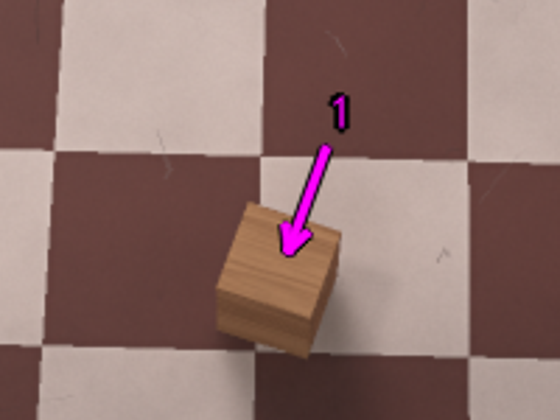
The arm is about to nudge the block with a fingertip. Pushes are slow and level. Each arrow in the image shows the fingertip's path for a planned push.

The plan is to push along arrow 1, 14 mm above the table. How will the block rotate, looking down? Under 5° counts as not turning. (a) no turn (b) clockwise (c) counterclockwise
a
